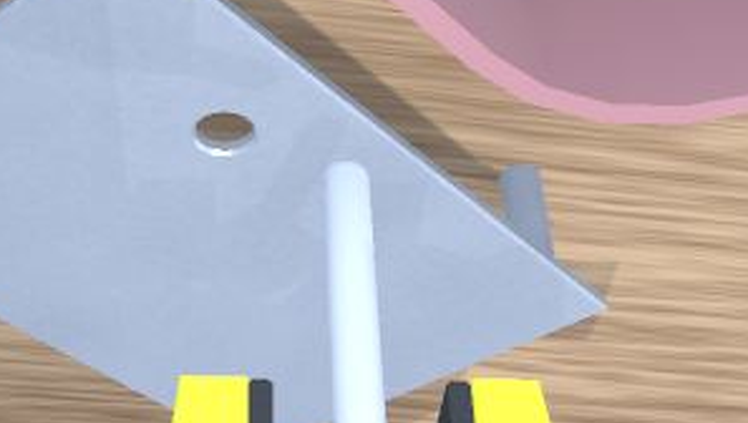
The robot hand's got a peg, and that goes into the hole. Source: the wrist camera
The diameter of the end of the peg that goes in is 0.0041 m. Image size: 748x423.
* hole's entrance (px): (224, 134)
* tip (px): (344, 163)
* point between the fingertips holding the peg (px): (354, 409)
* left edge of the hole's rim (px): (194, 135)
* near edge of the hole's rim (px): (223, 115)
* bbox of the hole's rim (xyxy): [194, 115, 254, 153]
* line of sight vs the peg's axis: 51 deg
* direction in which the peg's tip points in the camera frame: [0.01, -0.76, 0.65]
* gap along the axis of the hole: 8 mm
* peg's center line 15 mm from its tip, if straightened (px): (352, 303)
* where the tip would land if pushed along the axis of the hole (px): (341, 98)
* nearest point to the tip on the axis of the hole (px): (223, 199)
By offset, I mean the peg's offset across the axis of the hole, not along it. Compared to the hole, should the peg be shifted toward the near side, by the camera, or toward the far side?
Toward the far side, 5 mm.
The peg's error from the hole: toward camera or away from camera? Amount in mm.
Toward camera, 5 mm.
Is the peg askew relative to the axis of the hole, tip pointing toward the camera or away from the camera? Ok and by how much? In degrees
0 deg
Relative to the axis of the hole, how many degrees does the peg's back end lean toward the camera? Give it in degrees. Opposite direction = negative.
0
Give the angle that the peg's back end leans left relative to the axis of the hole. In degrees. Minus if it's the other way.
0
